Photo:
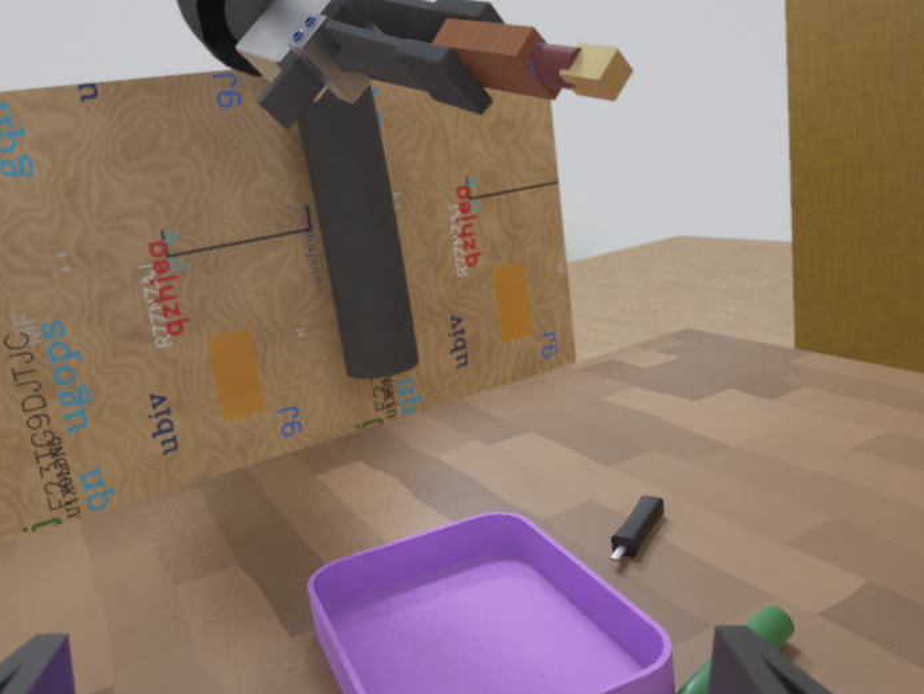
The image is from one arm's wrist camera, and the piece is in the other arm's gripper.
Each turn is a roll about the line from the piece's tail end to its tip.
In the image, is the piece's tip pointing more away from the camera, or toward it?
Toward
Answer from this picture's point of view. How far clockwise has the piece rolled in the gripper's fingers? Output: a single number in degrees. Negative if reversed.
-6
